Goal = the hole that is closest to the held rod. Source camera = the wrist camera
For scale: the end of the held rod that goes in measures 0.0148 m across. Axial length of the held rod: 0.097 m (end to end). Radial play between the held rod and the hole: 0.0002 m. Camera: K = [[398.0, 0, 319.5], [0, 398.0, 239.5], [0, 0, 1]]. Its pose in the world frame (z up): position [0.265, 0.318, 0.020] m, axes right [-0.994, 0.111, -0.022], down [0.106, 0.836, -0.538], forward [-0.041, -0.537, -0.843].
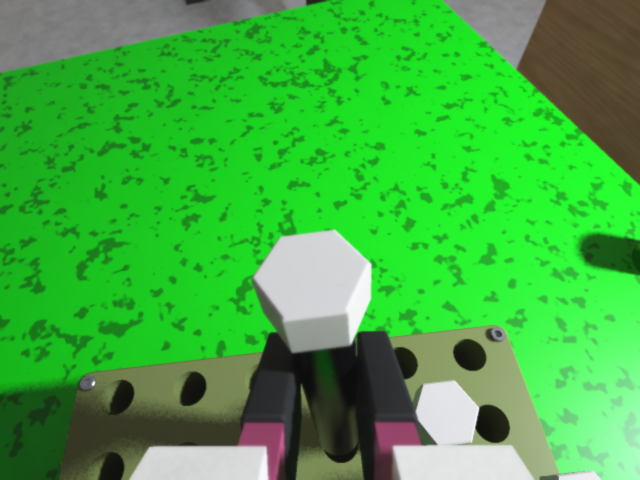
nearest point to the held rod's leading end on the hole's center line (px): (342, 433)
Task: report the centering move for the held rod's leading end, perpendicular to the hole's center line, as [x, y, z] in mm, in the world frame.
[-1.4, 0.1, 0.0]
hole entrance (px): (340, 442)
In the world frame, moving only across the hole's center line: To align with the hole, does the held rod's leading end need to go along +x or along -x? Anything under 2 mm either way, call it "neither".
neither
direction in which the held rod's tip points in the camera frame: [0.09, 0.66, 0.75]
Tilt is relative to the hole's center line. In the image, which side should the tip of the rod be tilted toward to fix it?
Left
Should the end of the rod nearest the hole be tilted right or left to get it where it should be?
left
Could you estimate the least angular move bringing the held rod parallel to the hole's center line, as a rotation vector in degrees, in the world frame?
[-9, -3, 0]
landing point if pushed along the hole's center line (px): (337, 442)
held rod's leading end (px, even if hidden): (338, 433)
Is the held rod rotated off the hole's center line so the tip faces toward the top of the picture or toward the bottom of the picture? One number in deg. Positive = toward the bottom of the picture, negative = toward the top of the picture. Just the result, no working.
9
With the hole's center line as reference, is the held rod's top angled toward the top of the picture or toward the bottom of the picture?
up
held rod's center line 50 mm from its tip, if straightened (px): (341, 408)
